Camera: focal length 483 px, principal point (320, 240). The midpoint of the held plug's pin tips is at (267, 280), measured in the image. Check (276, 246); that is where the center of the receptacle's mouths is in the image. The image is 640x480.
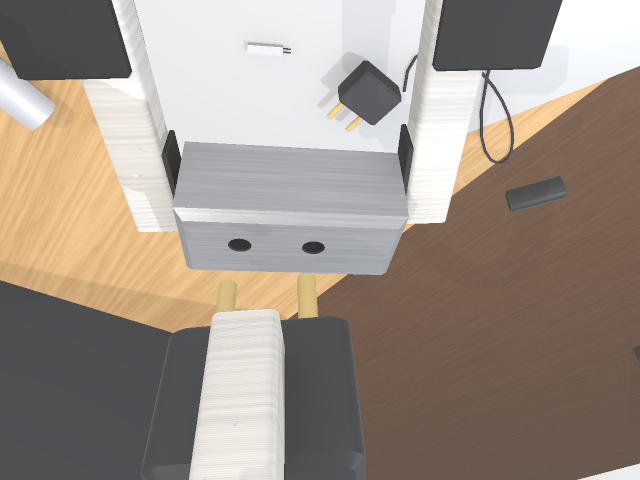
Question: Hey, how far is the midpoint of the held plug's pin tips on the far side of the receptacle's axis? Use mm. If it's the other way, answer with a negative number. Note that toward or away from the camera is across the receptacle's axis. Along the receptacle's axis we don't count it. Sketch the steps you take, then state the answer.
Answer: Tip at (267, 280), receptacle at (276, 246)
Gap along the axis ≈ 11.4 mm
Pushed straight in, it lands at (268, 241)
Its miss has a component of 4.7 px to the near side
Scale that way ≈ 2.17 px/mm
Offset = 4.7 / 2.17 = 2.2 mm
Answer: -2.2
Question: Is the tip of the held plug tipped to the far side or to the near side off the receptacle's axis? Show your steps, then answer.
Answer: If it were straight, the held plug would be seen about 60° from end-on
It's seen about 48° from end-on
Its rear end leans 60 - 48 = 12° to the near side, so its tip points to the far side
Answer: Far side
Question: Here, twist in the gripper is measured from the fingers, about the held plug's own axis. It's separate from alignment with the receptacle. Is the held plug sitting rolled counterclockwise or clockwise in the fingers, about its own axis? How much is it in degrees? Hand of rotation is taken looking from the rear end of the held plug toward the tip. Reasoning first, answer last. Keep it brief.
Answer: Across its tip, its midline runs from (219, 284) to (315, 276)
Square in the fingers, that would run from (219, 284) to (315, 277)
So it's rolled about 1° counterclockwise
Answer: Counterclockwise, 1 degree
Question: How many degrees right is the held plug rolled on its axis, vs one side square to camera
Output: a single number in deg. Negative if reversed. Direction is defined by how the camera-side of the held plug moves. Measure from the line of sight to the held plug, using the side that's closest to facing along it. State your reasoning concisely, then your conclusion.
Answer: Across its tip, its midline runs from (219, 284) to (315, 276)
Square to the camera, that would run from (218, 279) to (315, 282)
So it's rolled about 10° left
Answer: -10
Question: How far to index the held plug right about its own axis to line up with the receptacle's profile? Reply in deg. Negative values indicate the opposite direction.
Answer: 9
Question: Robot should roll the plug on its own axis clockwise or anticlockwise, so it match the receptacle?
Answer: clockwise
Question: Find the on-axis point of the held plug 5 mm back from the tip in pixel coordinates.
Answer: (266, 296)
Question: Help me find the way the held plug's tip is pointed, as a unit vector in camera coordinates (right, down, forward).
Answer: [-0.05, -0.68, 0.73]
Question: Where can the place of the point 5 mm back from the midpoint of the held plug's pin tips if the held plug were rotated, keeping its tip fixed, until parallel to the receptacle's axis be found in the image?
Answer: (266, 299)
